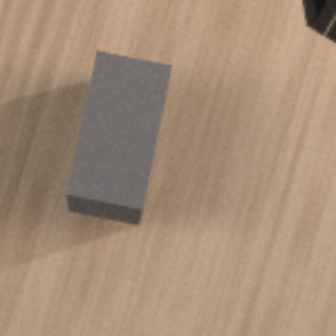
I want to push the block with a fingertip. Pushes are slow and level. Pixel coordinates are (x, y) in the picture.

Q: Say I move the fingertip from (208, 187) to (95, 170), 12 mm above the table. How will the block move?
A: It slides, and turns clockwise by about 50° (seen from above).
